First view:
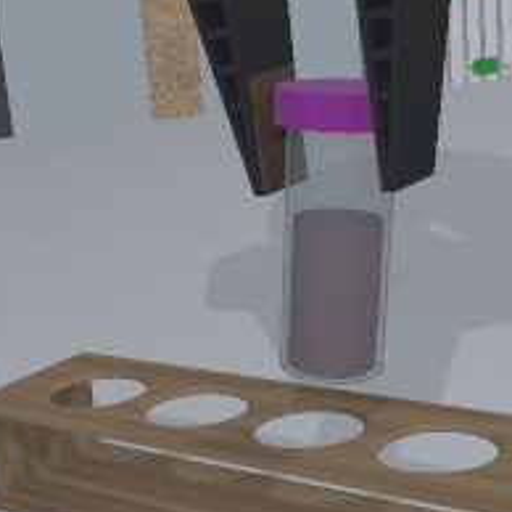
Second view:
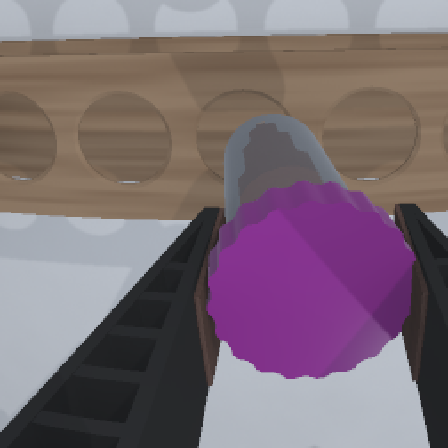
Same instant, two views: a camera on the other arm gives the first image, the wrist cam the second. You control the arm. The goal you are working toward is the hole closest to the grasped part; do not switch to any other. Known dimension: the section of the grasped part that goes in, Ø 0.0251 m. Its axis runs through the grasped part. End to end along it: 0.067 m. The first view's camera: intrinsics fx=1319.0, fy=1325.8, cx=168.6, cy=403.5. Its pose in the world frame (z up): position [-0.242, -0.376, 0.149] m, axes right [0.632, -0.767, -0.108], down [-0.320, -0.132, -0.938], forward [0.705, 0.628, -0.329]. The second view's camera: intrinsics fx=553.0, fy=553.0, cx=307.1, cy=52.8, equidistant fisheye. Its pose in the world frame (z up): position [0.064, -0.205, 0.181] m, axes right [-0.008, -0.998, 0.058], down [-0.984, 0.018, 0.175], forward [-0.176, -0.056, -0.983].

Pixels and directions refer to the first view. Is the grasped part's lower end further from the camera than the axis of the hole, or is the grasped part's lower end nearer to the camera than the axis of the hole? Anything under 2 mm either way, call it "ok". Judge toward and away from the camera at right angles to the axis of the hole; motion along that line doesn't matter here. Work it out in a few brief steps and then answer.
The first view: tip at (331, 368), hole at (308, 425)
The second view: tip at (272, 160), hole at (244, 141)
Let g be the gap along the axis, d the offset away from the first view's camera, and s the offset to the right in the first view
s ≈ 6.6 mm
In the first view it looks 13.2 mm out along the axis: 0.94 g + 0.35 d = 13.2
In the second view it looks 3.7 mm out along the axis: 0.33 g - 0.66 d - 0.67 s = 3.7
Solving: g = 15.7 mm, d = -4.5 mm
So: Nearer
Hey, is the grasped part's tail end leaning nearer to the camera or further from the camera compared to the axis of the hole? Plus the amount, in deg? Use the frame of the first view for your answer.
Nearer, 1°
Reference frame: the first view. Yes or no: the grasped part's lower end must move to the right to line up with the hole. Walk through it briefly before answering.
Tip at (331, 368), hole at (308, 425)
Gap along the axis ≈ 15.8 mm
Pushed straight in, it lands at (335, 429)
Its miss has a component of 26.7 px to the right
Scale that way ≈ 4.03 px/mm
Offset = 26.7 / 4.03 = 6.6 mm
So: No
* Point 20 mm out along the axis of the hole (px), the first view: (302, 349)
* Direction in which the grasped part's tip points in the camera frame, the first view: [0.00, 0.94, 0.35]
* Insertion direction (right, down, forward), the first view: [0.11, 0.94, 0.33]
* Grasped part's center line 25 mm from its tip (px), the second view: (283, 195)
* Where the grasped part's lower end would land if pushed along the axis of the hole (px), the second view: (272, 140)
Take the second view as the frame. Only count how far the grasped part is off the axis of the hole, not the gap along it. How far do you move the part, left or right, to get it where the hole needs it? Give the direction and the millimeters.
7.9 mm left
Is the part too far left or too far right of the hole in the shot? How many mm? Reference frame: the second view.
Right, 7.9 mm
